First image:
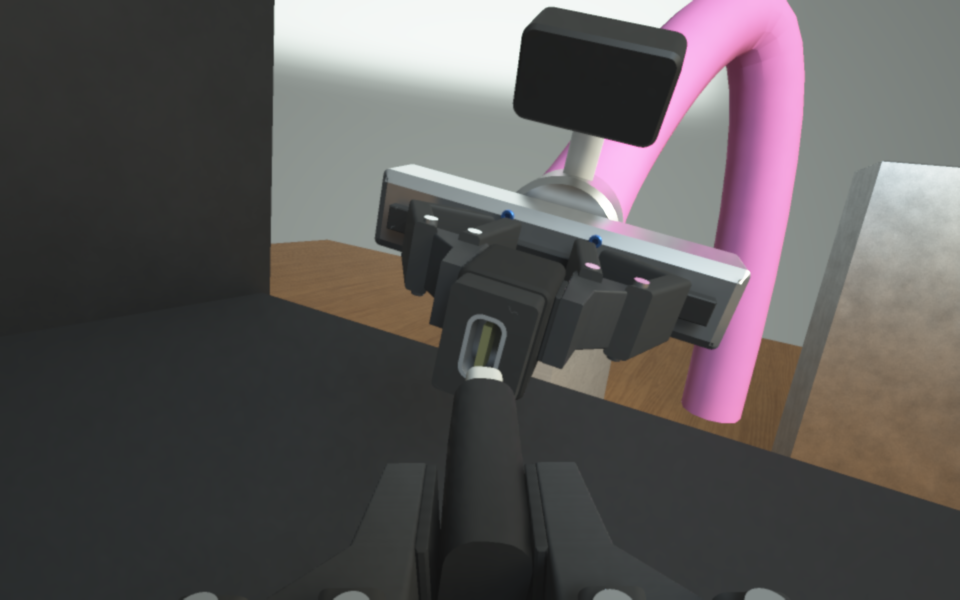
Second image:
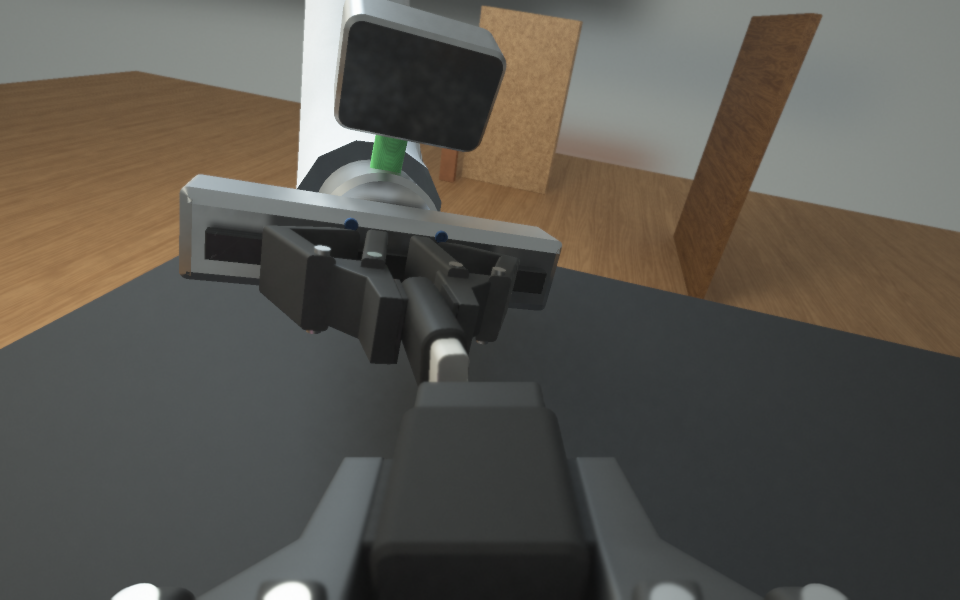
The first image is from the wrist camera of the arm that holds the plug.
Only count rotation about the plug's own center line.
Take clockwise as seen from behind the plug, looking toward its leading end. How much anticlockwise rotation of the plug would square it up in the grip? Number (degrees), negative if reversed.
8

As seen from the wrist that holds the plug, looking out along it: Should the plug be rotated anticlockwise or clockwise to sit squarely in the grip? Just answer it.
Anticlockwise

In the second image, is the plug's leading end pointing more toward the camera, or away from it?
Toward

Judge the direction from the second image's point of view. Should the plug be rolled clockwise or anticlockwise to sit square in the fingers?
Clockwise

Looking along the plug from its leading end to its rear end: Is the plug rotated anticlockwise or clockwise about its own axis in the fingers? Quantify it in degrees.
8° anticlockwise
